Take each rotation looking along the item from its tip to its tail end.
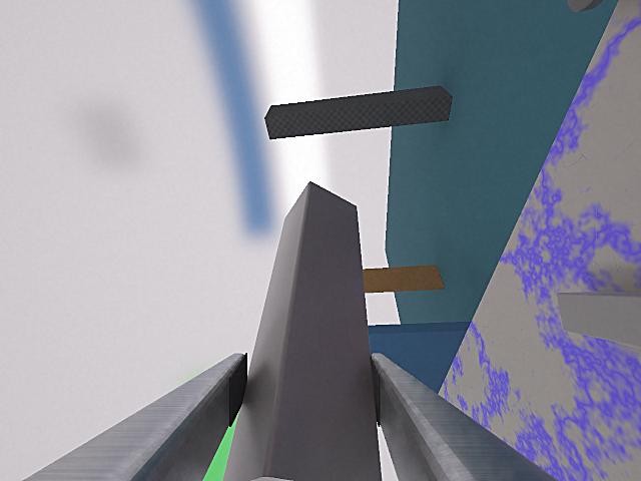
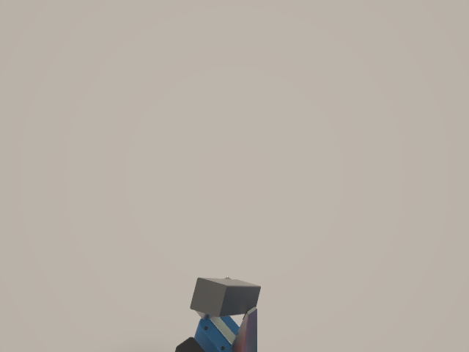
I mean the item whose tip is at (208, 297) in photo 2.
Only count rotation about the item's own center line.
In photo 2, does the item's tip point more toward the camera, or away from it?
toward

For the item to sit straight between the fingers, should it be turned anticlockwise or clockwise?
clockwise

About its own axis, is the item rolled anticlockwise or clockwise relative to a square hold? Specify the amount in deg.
anticlockwise, 31°
